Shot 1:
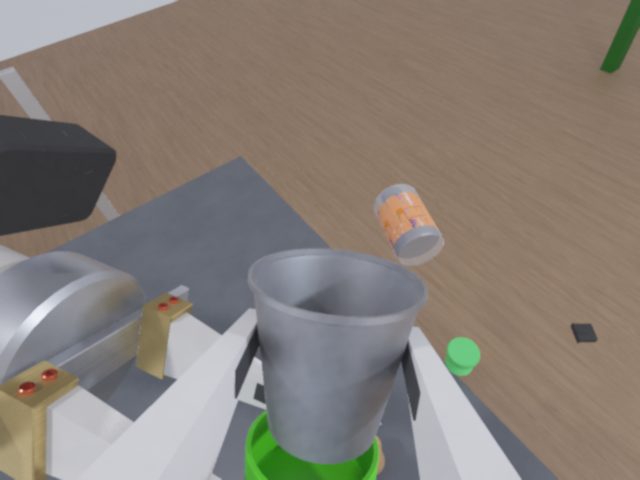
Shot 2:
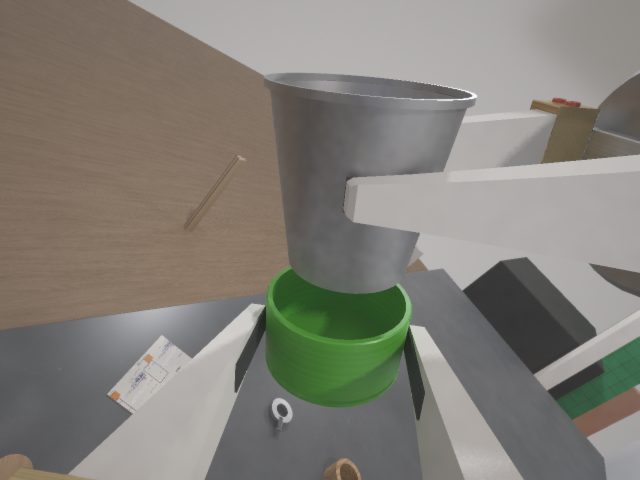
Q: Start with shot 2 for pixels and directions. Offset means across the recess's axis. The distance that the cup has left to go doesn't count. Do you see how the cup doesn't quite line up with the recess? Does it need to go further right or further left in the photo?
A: It needs to go further left.

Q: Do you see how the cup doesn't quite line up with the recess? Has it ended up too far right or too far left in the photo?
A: It's ended up too far right.

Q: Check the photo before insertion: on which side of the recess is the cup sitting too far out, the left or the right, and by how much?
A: The right, 1.1 mm

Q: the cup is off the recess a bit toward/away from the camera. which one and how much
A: away, 3.0 mm

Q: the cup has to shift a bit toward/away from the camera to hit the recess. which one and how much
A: toward, 3.0 mm
